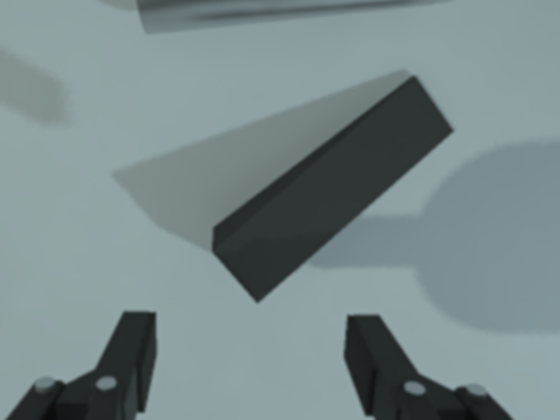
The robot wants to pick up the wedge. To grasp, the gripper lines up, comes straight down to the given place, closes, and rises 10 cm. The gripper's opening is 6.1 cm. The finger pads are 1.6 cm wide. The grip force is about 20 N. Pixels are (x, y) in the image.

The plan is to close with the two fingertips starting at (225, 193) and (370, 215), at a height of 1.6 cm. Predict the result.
It slips out of the fingers as they lift.
